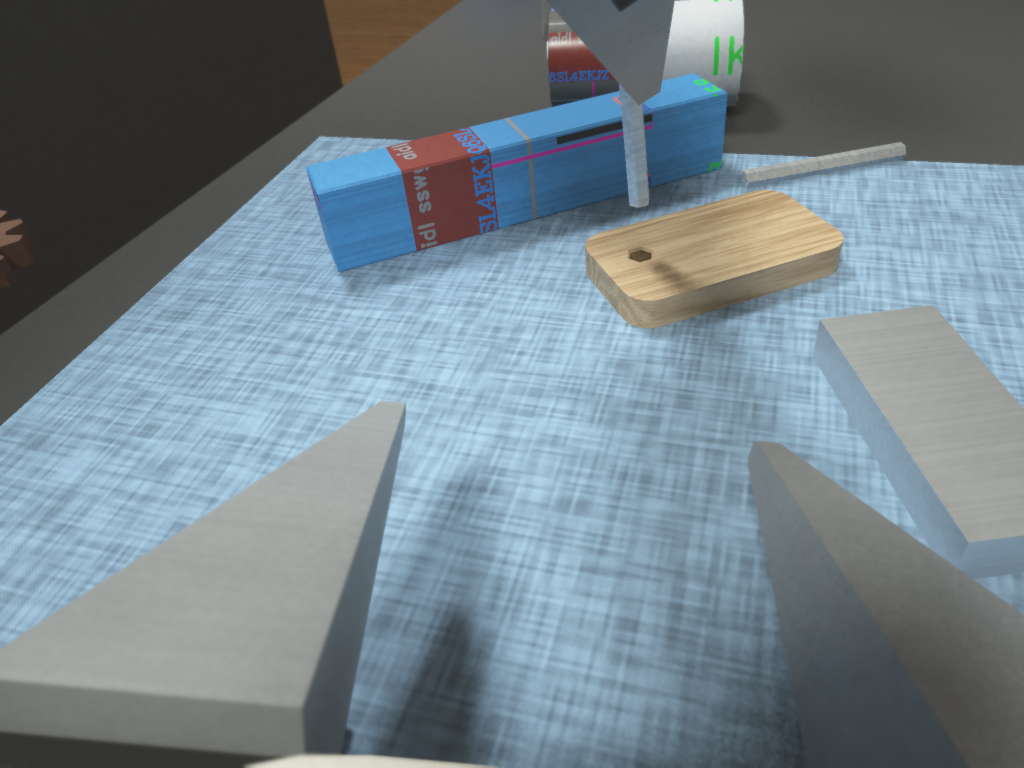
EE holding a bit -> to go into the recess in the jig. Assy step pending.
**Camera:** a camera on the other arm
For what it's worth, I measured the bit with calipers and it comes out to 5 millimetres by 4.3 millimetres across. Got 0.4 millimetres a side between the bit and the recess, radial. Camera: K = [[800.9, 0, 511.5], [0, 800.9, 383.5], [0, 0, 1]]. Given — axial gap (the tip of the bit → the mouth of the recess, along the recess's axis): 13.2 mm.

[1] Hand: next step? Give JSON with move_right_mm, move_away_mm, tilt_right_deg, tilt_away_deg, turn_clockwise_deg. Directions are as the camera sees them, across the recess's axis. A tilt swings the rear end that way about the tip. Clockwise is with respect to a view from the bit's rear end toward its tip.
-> {"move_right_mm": 0.4, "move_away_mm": -0.4, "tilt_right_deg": 5, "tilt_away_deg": 2, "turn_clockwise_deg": -1}
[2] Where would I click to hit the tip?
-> [639, 203]
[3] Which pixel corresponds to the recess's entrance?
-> [640, 254]
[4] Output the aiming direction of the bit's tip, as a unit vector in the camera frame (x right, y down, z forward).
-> [0.17, 0.74, 0.66]
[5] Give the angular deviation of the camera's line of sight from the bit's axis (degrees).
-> 60°
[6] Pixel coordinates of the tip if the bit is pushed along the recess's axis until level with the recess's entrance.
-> [638, 253]
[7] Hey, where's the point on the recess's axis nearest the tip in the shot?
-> [641, 204]
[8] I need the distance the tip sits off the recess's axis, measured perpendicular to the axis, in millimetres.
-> 1 mm
